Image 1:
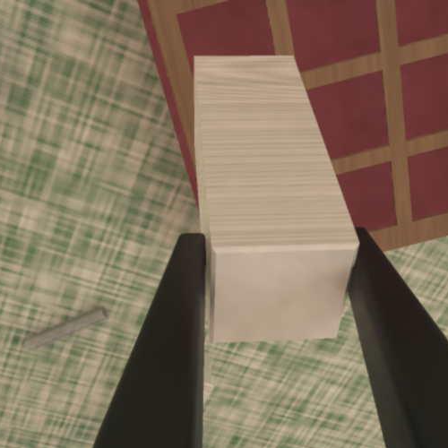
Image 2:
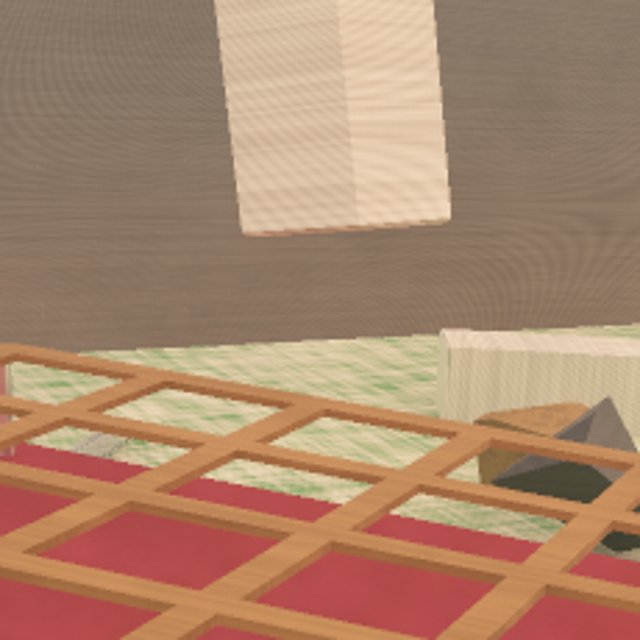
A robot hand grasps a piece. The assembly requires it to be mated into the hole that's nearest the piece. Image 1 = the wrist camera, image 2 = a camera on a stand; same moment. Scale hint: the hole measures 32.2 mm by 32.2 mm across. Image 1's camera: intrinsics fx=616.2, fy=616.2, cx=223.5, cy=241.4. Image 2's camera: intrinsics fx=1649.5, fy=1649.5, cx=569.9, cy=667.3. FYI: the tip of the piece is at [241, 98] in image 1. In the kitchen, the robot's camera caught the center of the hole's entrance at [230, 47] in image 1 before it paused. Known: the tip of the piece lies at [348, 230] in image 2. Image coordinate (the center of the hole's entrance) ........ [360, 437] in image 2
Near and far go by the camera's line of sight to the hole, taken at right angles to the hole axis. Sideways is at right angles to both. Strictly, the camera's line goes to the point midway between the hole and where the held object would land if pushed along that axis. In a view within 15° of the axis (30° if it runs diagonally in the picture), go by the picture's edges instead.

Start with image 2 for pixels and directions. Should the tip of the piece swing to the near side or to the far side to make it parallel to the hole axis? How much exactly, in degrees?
far side, 8°
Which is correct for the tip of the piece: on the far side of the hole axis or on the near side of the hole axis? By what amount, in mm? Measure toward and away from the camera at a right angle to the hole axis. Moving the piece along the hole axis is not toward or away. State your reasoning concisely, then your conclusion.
Image 2: tip at [348, 230], hole at [360, 437]
Image 1: tip at [241, 98], hole at [230, 47]
Let g be the gap along the axis, d the offset away from image 2's camera, and s the offset to the right in image 2
s ≈ -4.2 mm
In image 2 it looks 40.9 mm out along the axis: 0.96 g + 0.27 d = 40.9
In image 1 it looks -3.7 mm across the axis (right is positive): -0.98 d - 0.2 s = -3.7
Solving: g = 41.3 mm, d = 4.6 mm
=> far side, 4.6 mm
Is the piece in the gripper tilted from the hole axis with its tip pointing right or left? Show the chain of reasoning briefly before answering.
Tip at [348, 230]
30 mm back along its center line: [332, 71]
If it were straight, that would be at [354, 71]
The difference has a component of 22.3 px left
At about 5.21 px/mm, that's 22.3 / 5.21 = 4.3 mm
Its tail end leans asin(4.3 / 30) = 8° that way, so its tip points right
=> right
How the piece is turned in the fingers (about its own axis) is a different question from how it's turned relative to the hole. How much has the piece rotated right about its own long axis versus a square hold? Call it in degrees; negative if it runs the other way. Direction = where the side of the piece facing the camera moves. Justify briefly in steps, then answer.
Across its tip, its midline runs from [295, 233] to [403, 226]
Square in the fingers, that would run from [292, 233] to [406, 226]
So it's rolled about 4° left
=> -4
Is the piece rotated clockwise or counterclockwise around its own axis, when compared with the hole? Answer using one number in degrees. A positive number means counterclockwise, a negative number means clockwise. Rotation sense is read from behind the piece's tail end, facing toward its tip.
-14
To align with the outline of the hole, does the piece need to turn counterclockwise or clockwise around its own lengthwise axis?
counterclockwise
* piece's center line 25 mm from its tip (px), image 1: [249, 142]
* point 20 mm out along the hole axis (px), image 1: [236, 61]
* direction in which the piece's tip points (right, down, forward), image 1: [-0.08, -0.67, 0.74]
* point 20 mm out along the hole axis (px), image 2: [364, 341]
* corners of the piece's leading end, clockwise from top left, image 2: [249, 237], [339, 229], [445, 223], [358, 230]
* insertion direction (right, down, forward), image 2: [-0.09, 0.92, 0.39]
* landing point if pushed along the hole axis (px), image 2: [340, 430]
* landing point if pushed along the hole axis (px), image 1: [226, 64]
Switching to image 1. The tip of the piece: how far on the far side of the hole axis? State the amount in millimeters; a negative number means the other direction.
5.1
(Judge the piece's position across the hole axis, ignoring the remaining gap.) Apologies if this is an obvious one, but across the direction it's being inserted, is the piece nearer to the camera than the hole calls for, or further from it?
further
